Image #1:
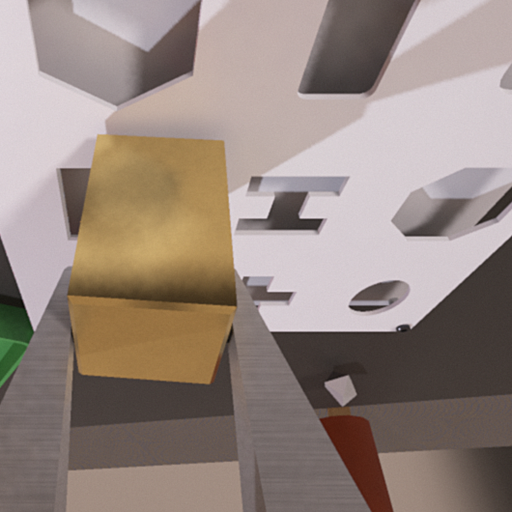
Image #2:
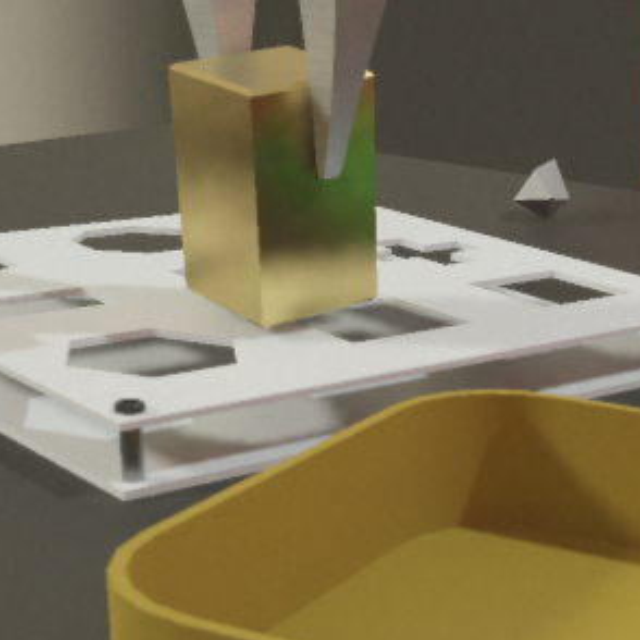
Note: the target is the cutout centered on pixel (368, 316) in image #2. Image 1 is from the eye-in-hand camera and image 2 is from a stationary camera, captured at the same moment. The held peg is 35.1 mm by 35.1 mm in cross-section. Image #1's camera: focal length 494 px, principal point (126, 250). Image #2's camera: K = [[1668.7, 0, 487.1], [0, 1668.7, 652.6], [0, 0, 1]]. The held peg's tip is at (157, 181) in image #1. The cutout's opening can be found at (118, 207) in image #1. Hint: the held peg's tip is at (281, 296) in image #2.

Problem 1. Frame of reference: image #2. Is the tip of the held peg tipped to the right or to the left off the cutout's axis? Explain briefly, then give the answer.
Tip at (281, 296)
50 mm back along its center line: (271, 96)
If it were straight, that would be at (278, 92)
The difference has a component of 6.3 px to the left
At about 4.16 px/mm, that's 6.3 / 4.16 = 1.5 mm
Its rear end leans asin(1.5 / 50) = 2° that way, so its tip points to the right
Final answer: right
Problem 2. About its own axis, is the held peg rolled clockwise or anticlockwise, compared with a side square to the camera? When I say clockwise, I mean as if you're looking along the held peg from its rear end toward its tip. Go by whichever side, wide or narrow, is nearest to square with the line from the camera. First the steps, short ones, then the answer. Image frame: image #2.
Across its tip, its midline runs from (227, 310) to (333, 283)
Square to the camera, that would run from (217, 298) to (345, 294)
So it's rolled about 34° anticlockwise
Final answer: anticlockwise
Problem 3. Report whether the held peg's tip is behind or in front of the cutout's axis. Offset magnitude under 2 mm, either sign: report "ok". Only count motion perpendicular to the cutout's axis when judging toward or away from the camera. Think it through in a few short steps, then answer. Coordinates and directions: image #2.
Image #2: tip at (281, 296), cutout at (368, 316)
Image #1: tip at (157, 181), cutout at (118, 207)
Let g be the gap along the axis, d the offset away from image #2's camera, and s the offset to the right in image #2
s ≈ -22.3 mm
In image #2 it looks 4.7 mm out along the axis: 0.97 g + 0.24 d + 0.01 s = 4.7
In image #1 it looks 11.7 mm across the axis (right is positive): 0.82 d - 0.57 s = 11.7
Solving: g = 5.4 mm, d = -1.2 mm
Final answer: ok
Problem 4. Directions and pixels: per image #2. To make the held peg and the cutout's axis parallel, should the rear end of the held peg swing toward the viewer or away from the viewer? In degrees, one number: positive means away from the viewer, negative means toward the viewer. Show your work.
If it were straight, the held peg would be seen about 77° from end-on
It's seen about 70° from end-on
Its rear end leans 77 - 70 = 7° toward the viewer, so its tip points away from the viewer
Final answer: 7
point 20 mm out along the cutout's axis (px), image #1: (118, 256)
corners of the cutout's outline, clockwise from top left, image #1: (59, 170), (176, 170), (168, 239), (70, 239)
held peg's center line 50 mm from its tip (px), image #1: (149, 322)
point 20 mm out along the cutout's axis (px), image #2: (369, 239)
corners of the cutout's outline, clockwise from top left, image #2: (270, 311), (381, 294), (467, 322), (354, 341)
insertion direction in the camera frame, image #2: [-0.04, 0.91, 0.42]
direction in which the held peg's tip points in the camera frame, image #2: [-0.02, 0.85, 0.53]
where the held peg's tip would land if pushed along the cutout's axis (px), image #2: (282, 316)
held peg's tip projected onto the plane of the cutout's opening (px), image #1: (156, 169)
